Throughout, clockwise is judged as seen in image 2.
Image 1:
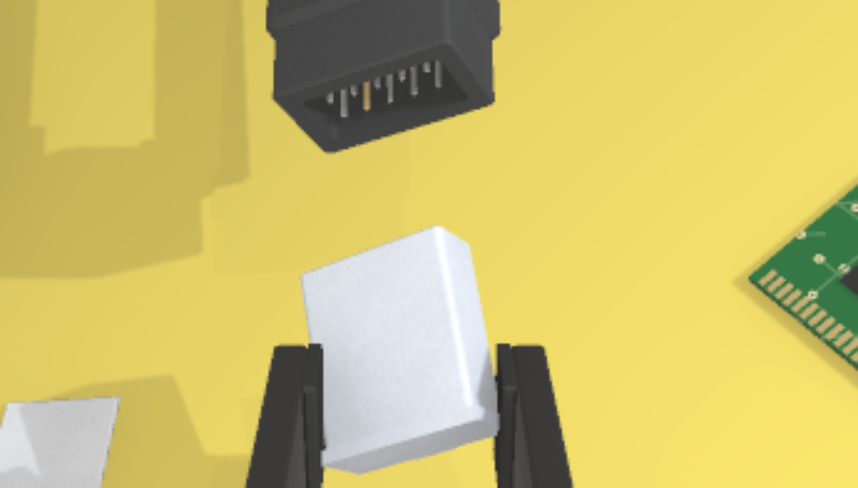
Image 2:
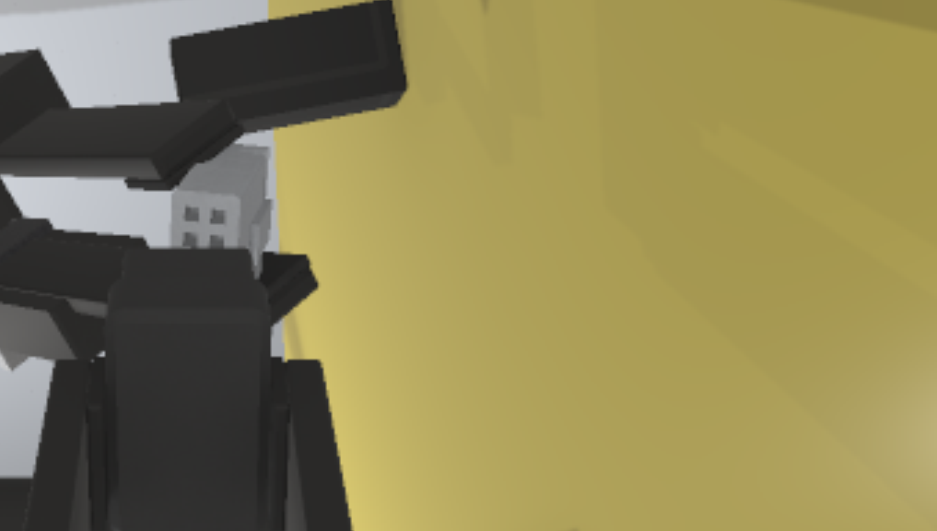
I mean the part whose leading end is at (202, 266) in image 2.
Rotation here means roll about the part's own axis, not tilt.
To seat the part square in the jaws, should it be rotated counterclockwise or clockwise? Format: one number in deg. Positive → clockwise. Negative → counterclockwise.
-28
